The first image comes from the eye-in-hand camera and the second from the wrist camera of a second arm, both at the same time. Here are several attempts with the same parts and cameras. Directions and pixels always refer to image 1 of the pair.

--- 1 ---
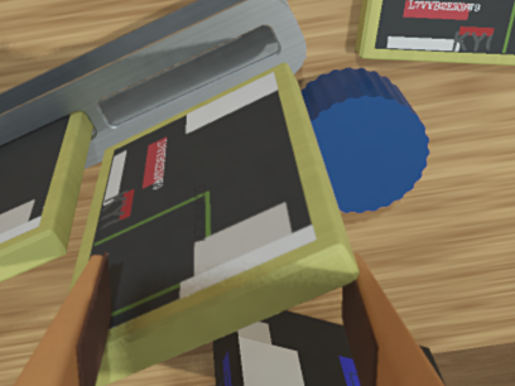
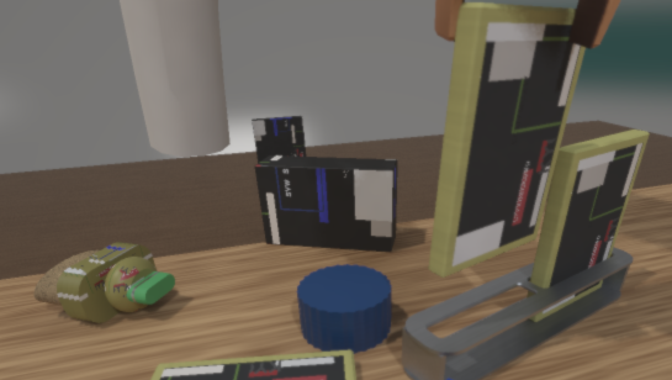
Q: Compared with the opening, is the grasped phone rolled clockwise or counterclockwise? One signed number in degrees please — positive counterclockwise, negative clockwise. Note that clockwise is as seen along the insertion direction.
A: 2.6
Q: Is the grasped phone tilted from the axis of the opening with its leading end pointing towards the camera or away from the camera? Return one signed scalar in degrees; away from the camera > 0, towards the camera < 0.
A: 1.2
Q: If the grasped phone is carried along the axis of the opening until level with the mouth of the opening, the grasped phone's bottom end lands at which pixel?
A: (196, 79)

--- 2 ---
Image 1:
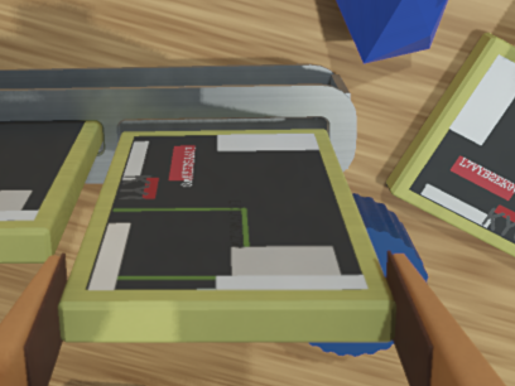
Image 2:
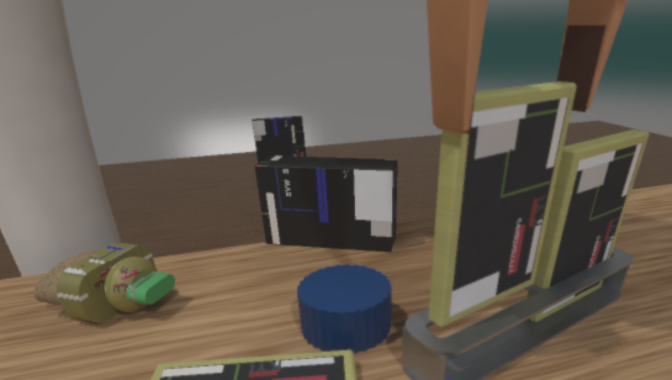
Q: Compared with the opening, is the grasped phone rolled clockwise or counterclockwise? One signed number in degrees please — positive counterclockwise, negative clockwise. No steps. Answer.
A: 0.0
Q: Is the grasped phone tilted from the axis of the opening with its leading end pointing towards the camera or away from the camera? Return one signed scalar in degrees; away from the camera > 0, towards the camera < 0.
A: -0.2
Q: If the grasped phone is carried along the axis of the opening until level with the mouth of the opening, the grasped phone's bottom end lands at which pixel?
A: (223, 138)
